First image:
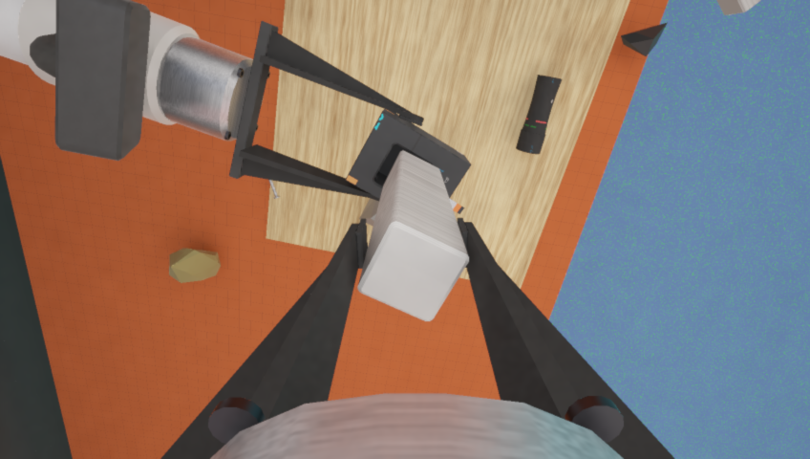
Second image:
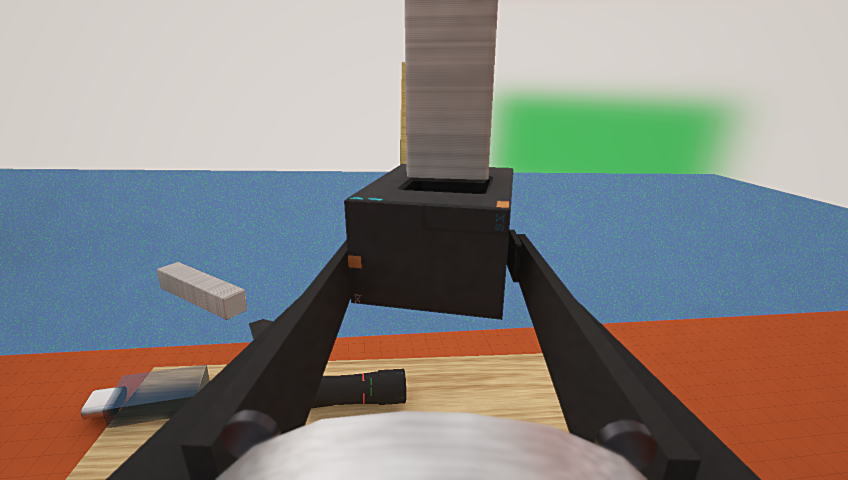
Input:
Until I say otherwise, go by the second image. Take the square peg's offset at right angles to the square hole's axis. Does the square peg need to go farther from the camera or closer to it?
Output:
Closer to the camera, by 5 mm.
